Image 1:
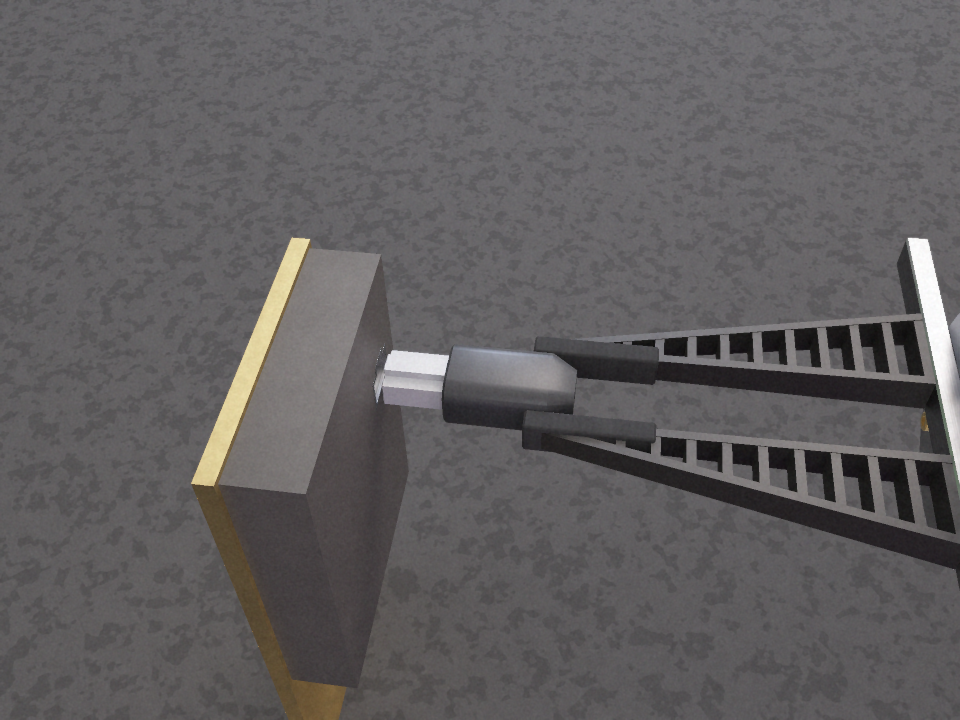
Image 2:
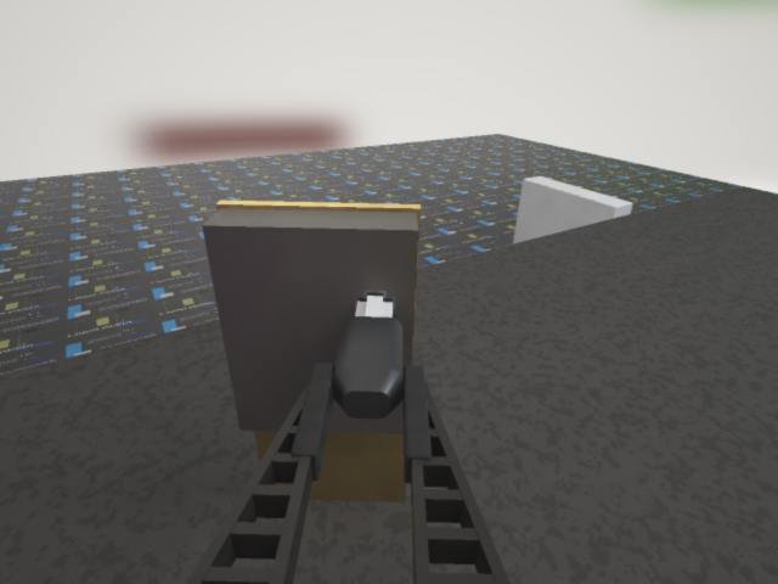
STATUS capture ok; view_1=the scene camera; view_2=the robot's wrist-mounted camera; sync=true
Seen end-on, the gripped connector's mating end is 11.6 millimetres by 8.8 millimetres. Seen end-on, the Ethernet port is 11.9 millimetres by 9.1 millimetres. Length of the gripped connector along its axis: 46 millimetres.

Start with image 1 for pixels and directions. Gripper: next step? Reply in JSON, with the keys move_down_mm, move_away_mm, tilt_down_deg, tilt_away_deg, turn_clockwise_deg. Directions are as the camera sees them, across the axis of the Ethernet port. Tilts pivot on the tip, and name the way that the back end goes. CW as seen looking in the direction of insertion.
{"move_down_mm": 0.1, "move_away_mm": 0.0, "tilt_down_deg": 0, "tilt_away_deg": 0, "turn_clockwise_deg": 0}
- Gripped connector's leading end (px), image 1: (387, 376)
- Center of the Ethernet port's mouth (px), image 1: (380, 376)
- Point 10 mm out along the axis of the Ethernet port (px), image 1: (420, 380)
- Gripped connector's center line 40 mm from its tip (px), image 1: (551, 393)
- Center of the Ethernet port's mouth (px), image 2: (375, 307)
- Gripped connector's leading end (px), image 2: (375, 309)
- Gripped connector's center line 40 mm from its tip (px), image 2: (368, 389)
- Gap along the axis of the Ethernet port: 2 mm
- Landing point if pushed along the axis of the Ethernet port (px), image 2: (375, 307)
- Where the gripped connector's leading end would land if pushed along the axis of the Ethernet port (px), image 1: (380, 376)
